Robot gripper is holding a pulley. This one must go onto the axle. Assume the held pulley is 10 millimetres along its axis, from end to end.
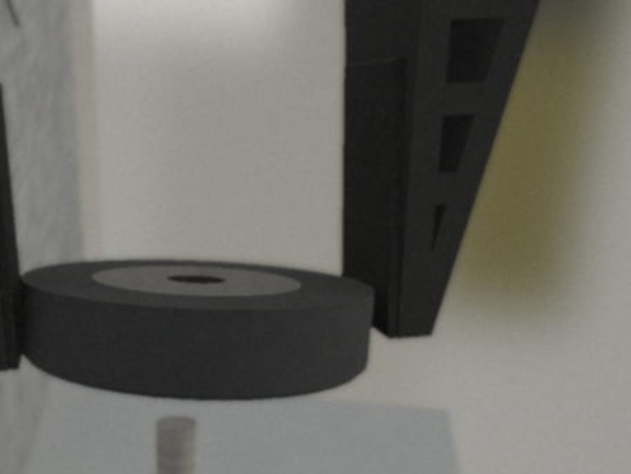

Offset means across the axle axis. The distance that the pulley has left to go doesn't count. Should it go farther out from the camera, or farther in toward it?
Farther in toward the camera, 2.2 mm.
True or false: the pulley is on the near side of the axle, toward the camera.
False
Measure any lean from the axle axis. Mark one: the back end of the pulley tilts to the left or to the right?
right
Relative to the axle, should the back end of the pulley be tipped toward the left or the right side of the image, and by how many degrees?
Toward the left side, 3 degrees
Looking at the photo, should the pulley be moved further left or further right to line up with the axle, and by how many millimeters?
Further left, 2.2 mm
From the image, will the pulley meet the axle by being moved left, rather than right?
Yes
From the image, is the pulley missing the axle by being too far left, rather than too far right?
No
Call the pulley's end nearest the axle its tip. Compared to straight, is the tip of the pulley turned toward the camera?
Yes
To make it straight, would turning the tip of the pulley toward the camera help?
No
